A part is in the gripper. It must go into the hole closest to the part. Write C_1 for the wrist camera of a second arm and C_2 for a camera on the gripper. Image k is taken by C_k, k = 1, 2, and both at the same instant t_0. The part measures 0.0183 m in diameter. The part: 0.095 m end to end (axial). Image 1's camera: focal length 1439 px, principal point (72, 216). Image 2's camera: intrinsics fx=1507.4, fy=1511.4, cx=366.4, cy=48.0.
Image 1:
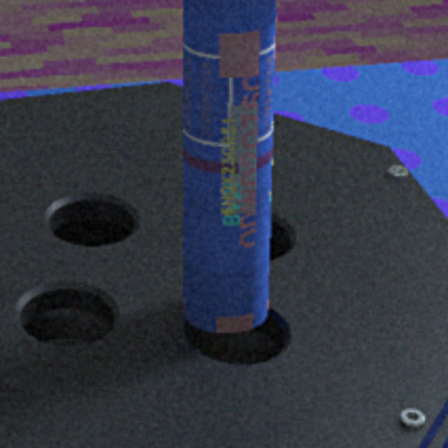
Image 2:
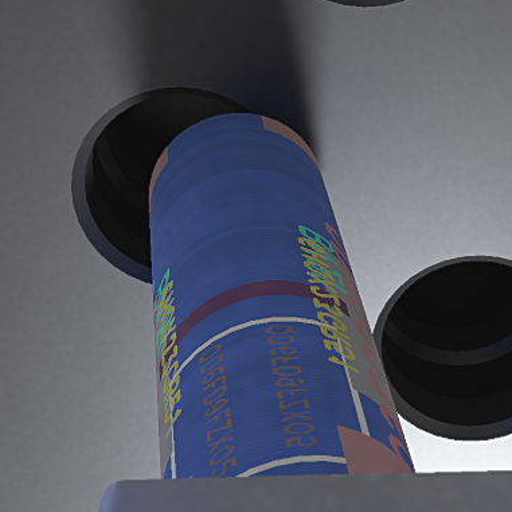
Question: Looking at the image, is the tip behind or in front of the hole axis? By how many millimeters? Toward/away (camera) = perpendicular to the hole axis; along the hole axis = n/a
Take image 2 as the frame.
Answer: 1.1 mm in front

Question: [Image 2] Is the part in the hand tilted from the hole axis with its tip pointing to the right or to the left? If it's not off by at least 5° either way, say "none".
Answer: left

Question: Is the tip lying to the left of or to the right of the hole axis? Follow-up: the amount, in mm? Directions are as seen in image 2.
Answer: 5.8 mm right

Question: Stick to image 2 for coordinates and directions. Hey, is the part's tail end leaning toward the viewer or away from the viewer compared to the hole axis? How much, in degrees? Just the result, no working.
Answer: 1.4° toward

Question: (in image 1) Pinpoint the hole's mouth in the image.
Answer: (237, 330)

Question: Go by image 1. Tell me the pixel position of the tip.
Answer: (225, 310)

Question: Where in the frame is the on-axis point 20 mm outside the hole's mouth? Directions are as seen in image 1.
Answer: (244, 255)

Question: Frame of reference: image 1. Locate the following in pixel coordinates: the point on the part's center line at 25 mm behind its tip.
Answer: (226, 209)

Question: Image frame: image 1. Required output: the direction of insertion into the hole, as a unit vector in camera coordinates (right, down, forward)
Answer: [-0.01, 0.83, 0.56]

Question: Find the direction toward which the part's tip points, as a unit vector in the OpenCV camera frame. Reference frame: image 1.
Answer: [0.04, 0.89, 0.46]

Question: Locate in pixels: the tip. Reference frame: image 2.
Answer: (236, 194)

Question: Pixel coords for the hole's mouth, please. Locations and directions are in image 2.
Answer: (181, 190)

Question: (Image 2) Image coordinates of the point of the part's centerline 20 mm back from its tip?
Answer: (252, 281)

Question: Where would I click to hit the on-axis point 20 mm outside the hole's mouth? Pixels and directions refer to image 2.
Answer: (163, 277)

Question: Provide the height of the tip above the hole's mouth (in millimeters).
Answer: 1.3

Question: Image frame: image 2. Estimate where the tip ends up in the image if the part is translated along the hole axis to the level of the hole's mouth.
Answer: (237, 189)

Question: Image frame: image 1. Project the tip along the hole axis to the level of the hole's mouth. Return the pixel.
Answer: (224, 315)
